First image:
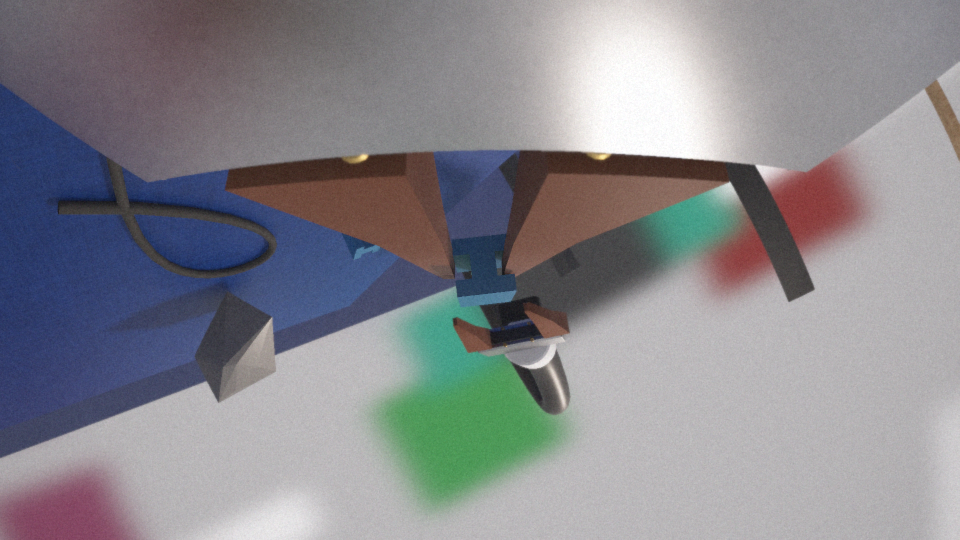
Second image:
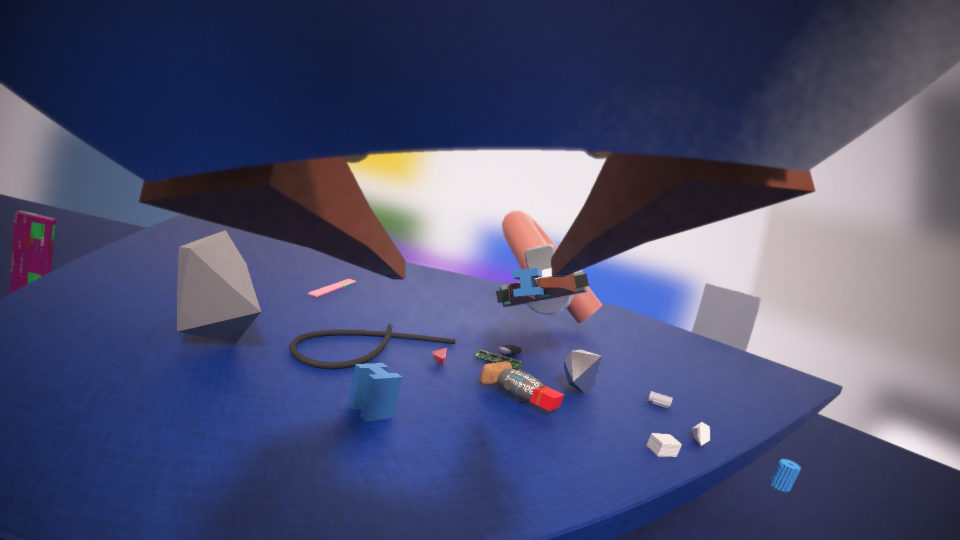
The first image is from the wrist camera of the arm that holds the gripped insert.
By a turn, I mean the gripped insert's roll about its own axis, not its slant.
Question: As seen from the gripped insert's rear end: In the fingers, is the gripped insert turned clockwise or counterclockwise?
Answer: Counterclockwise

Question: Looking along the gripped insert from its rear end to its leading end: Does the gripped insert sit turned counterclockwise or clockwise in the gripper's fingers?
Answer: Counterclockwise

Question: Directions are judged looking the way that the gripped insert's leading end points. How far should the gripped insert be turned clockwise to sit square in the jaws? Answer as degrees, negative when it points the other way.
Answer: 6

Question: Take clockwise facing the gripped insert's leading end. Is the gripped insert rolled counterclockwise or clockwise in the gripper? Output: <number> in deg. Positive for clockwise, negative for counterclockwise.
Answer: 6
